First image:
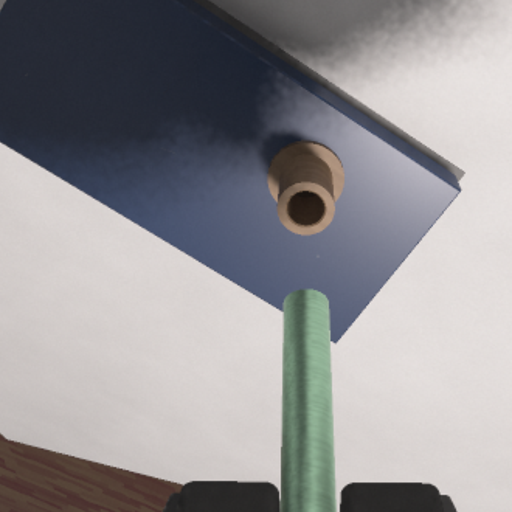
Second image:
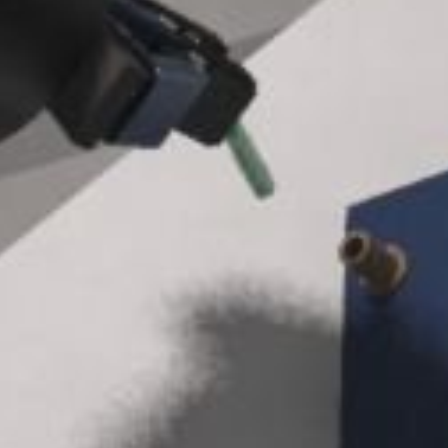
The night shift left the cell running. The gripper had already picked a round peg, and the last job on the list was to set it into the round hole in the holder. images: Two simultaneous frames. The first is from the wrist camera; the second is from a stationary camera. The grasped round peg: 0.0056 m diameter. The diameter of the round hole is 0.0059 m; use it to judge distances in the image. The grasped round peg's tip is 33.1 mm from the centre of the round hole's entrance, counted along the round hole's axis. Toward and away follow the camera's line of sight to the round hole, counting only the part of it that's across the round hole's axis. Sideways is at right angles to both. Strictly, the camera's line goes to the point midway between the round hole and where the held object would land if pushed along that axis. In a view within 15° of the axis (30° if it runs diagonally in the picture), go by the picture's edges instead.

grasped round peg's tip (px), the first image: x=306, y=304
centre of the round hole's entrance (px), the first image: x=305, y=208
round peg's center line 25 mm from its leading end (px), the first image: x=308, y=491
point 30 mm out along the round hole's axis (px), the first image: x=305, y=304
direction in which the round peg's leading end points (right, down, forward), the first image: [0.01, -0.65, 0.76]
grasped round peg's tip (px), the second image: x=264, y=189
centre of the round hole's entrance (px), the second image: x=353, y=247
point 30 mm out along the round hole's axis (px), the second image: x=277, y=190
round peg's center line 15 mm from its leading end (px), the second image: x=240, y=145
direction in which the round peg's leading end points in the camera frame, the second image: [0.32, 0.62, 0.72]
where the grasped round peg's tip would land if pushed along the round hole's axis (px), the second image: x=348, y=252
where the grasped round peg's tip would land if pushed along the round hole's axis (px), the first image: x=306, y=198
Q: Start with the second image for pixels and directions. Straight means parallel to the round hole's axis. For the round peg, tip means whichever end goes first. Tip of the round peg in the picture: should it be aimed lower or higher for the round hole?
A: higher
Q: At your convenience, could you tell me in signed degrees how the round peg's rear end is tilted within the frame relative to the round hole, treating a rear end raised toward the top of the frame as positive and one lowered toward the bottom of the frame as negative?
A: +18.5°
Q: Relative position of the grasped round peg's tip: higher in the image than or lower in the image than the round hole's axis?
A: lower
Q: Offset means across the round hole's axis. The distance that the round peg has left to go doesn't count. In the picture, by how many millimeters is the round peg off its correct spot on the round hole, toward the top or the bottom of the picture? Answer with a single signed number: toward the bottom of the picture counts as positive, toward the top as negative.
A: +2 mm
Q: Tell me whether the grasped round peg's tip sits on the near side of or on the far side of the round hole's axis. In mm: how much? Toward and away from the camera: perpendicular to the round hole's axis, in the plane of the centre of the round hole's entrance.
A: 0 mm
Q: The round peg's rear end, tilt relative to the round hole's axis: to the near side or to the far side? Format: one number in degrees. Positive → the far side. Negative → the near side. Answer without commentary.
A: -2.7
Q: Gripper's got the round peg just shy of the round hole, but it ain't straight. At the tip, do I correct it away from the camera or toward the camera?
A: Toward
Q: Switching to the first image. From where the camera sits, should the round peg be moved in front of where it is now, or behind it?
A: behind
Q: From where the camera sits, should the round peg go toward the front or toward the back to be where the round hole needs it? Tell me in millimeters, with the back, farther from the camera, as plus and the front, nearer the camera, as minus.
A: +2 mm
